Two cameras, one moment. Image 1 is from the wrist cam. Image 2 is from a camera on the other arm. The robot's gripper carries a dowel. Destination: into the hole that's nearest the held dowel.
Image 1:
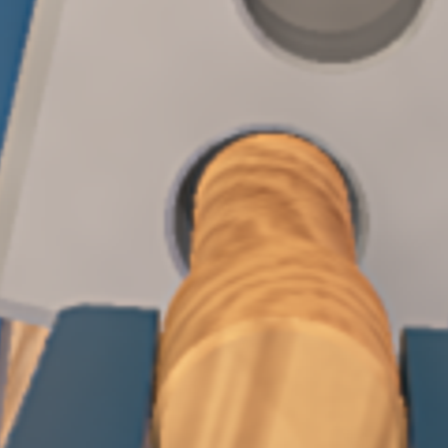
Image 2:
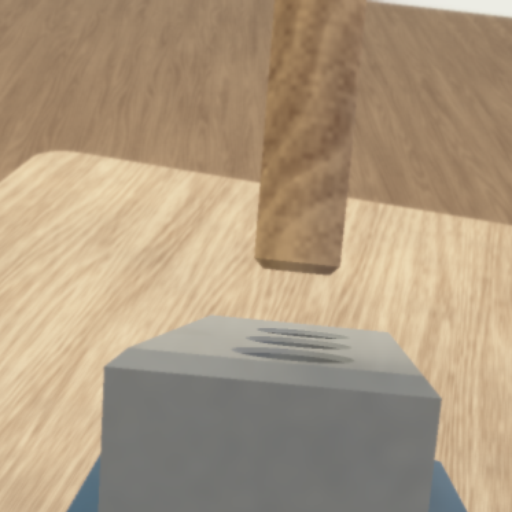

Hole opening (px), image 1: [266, 224]
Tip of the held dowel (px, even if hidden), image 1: [272, 205]
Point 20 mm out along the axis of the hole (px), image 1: [266, 306]
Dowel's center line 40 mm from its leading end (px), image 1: [278, 401]
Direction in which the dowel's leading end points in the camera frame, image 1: [-0.05, -0.35, 0.93]
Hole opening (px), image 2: [293, 354]
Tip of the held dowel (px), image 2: [296, 271]
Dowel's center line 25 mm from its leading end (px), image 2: [318, 29]
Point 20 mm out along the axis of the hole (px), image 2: [309, 163]
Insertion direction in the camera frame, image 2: [-0.10, 0.97, 0.23]
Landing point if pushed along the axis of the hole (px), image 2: [289, 351]
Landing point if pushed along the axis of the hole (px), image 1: [271, 173]

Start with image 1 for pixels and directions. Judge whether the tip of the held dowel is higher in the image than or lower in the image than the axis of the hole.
Higher

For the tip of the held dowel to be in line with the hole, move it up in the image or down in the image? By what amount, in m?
Down, 0.0034 m

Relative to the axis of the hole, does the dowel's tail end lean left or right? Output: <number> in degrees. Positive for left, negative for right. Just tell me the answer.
0

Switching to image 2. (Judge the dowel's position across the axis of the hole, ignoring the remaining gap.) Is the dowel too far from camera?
Yes

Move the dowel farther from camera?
No
